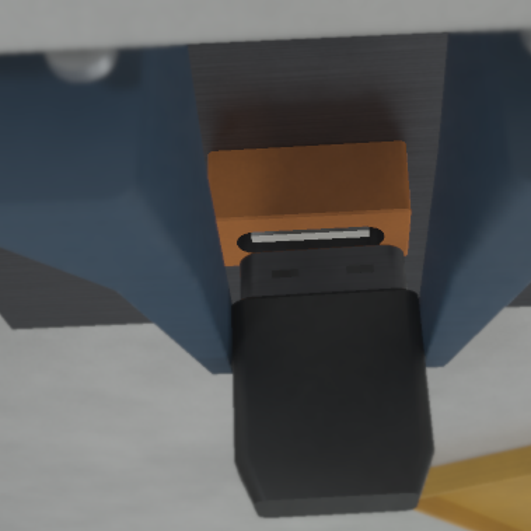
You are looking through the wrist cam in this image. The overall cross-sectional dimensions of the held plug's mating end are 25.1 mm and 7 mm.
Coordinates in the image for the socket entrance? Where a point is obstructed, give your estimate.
x=310, y=240
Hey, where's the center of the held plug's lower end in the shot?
x=321, y=259
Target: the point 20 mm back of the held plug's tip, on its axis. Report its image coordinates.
x=329, y=379
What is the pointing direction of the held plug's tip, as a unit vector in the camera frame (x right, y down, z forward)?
[-0.04, -0.92, 0.40]
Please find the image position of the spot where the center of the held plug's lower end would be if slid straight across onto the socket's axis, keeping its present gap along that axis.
x=311, y=299
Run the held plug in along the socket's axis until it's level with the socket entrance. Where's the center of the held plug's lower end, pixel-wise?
x=319, y=195
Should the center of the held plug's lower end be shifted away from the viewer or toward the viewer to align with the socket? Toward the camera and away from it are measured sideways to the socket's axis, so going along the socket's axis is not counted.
Away
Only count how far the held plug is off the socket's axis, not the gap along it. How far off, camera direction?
13 mm too close to the camera.
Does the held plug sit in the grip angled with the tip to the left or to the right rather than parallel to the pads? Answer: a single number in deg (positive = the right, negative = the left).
-1.6
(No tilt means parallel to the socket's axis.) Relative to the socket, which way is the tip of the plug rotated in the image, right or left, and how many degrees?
Left, 1.6 degrees
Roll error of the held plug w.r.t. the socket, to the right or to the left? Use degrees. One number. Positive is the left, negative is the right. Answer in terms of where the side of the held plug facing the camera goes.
-1.3
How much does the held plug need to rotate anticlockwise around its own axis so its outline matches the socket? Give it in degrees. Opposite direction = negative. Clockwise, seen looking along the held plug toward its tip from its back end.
1.3
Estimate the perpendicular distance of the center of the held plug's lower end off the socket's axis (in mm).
14
